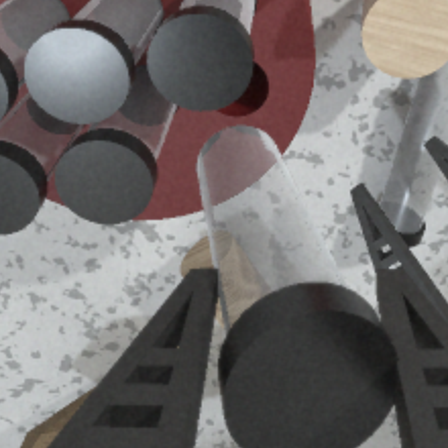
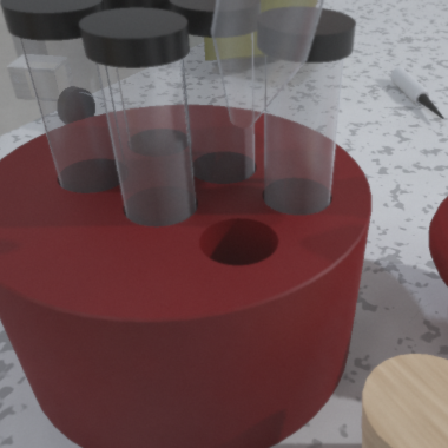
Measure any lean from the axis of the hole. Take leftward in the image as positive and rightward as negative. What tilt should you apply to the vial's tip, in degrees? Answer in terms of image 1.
-10.8°
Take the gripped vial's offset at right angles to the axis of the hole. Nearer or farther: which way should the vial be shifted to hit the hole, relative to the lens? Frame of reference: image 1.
Farther
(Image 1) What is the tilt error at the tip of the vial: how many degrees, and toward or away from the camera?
9.2° away from the camera
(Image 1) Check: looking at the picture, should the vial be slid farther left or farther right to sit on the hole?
Farther left
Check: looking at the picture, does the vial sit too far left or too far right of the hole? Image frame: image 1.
Too far right
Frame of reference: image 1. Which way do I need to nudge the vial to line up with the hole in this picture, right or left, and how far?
Left, 0.8 mm
